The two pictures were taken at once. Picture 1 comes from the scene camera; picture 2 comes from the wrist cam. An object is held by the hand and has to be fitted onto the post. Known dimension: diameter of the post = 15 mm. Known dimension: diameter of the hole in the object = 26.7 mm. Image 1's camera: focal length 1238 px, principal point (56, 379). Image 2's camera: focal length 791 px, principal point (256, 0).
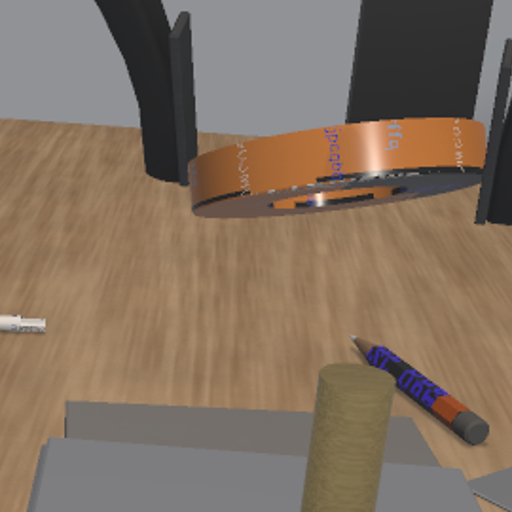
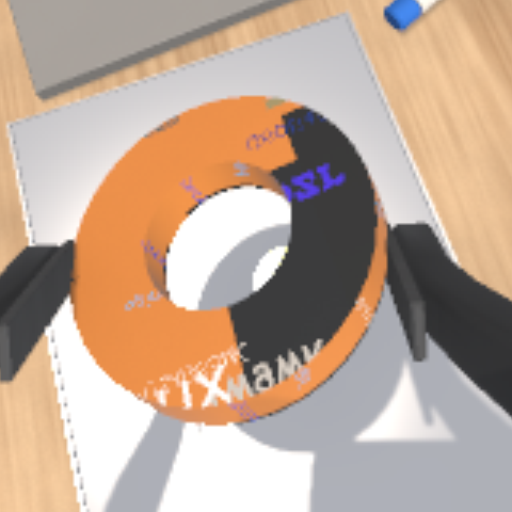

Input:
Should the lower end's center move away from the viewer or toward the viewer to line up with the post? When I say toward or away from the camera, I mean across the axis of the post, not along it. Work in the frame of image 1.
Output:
toward
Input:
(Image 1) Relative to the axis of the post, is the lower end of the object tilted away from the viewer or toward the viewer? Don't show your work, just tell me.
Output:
toward
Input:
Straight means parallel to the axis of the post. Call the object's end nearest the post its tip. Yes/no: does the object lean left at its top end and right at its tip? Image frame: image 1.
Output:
yes
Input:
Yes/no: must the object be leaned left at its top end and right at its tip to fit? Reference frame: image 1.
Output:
no
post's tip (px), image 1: (357, 376)
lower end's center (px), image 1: (337, 197)
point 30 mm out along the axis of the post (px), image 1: (378, 230)
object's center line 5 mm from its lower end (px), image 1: (334, 171)
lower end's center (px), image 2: (235, 255)
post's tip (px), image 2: (289, 281)
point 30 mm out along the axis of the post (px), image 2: (285, 258)
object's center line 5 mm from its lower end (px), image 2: (225, 242)
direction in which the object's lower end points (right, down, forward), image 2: [0.33, 0.65, 0.68]
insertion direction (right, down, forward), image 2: [0.06, 0.45, 0.89]
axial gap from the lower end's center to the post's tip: 35.2 mm
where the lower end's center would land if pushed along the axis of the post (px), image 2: (249, 282)
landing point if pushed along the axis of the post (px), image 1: (314, 368)
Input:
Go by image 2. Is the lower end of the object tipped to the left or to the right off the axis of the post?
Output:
right
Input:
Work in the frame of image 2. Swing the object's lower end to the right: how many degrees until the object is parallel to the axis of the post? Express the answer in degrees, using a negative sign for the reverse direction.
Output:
-16
